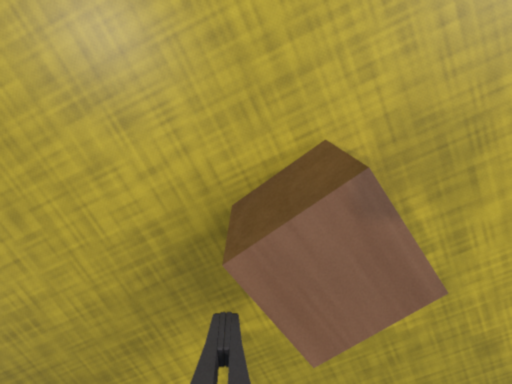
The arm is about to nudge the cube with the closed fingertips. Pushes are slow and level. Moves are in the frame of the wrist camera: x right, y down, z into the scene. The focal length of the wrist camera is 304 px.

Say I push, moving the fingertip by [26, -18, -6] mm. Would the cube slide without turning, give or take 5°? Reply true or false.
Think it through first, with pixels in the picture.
The push goes from [226, 321] to [290, 280].
In the picture, it goes mostly right.
The center of mass is at [320, 241]. Projected to the push's height, it's at [327, 256].
The push's line passes through the center of mass.
Pushing right, through the center of mass, slides it with almost no turn.
Answer: true
